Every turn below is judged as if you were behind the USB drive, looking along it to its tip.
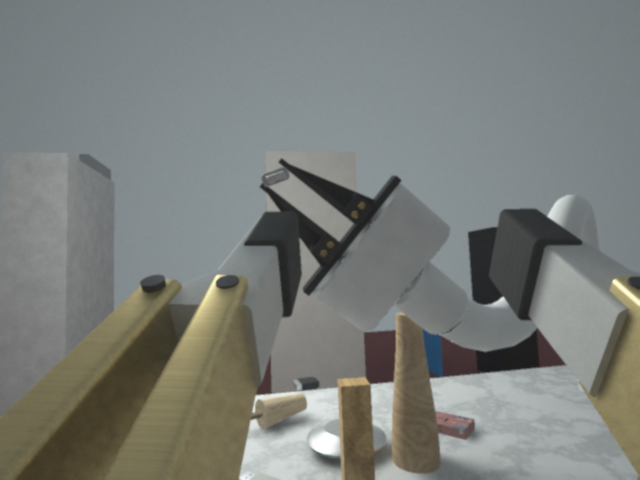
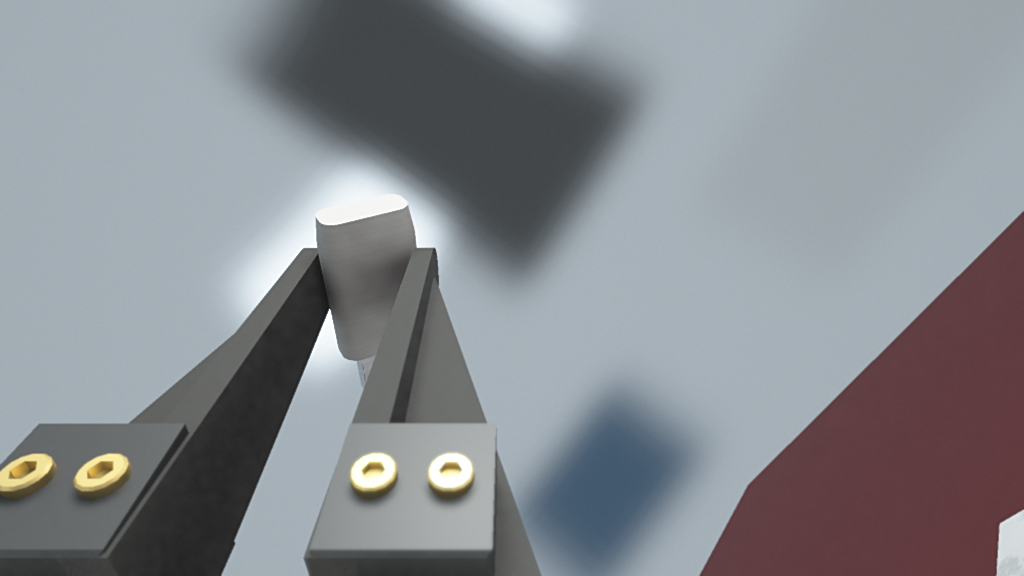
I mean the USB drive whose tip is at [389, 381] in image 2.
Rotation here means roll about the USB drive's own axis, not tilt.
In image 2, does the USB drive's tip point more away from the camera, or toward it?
Away
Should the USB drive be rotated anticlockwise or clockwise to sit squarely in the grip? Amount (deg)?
Clockwise, 32°
